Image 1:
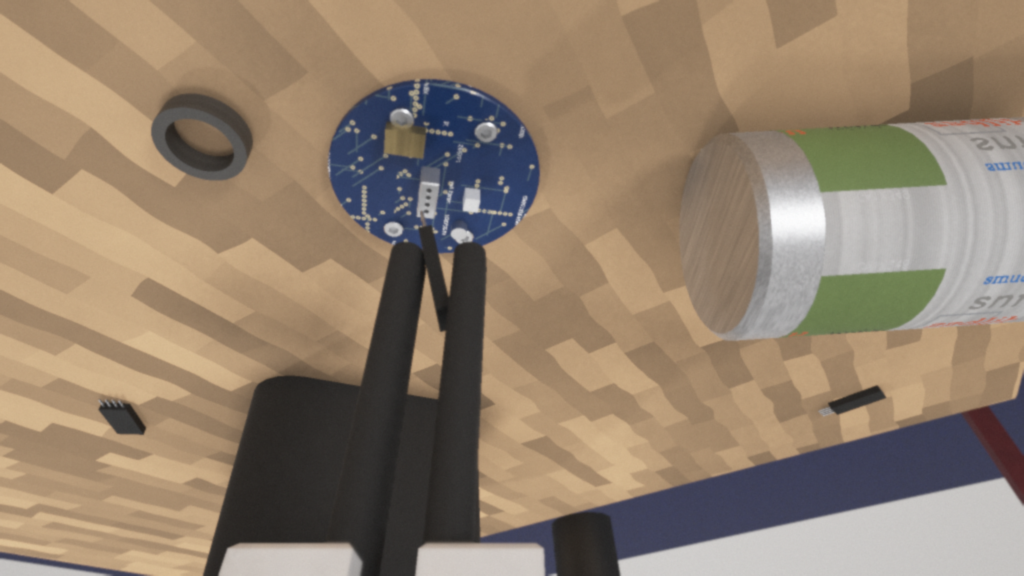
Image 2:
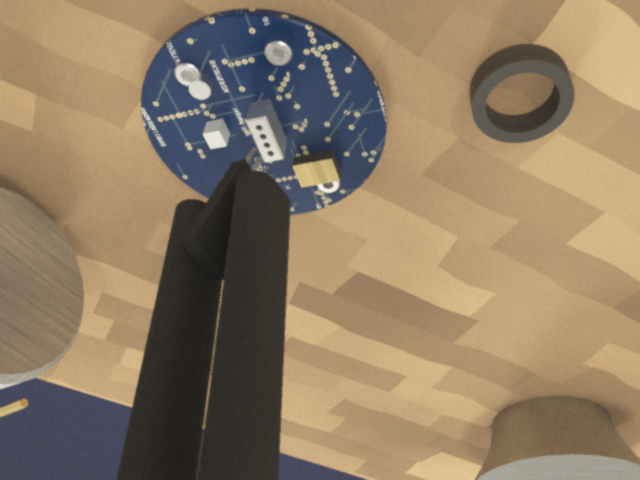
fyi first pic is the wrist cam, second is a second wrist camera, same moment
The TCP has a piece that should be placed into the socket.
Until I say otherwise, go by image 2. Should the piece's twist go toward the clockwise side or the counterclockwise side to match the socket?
clockwise
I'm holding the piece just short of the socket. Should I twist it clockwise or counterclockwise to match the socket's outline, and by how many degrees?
Clockwise, 13 degrees.
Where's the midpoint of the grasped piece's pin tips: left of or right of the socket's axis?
right
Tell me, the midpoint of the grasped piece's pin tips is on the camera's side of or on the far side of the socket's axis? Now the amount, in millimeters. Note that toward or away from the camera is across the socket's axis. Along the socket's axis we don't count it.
camera's side, 0.5 mm
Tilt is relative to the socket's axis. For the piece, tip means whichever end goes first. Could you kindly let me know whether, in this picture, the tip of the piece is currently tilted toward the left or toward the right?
The tip is tilted toward the right.
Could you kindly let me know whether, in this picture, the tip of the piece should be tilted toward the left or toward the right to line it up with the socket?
The tip should be tilted toward the left.
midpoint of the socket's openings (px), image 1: [427, 201]
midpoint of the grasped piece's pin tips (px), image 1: [423, 221]
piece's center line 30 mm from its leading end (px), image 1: [444, 315]
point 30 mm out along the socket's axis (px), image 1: [423, 283]
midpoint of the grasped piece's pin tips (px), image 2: [263, 162]
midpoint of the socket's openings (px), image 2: [264, 141]
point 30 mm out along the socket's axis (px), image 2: [244, 235]
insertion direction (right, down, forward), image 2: [0.08, -0.73, 0.68]
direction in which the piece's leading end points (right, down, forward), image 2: [0.30, -0.69, 0.66]
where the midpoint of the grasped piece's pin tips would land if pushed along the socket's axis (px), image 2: [268, 140]
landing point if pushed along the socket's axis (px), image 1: [424, 201]
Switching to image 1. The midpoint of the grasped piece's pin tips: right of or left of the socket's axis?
left
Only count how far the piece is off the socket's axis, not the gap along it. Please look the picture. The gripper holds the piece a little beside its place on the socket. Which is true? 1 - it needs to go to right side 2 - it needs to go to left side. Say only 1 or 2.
1
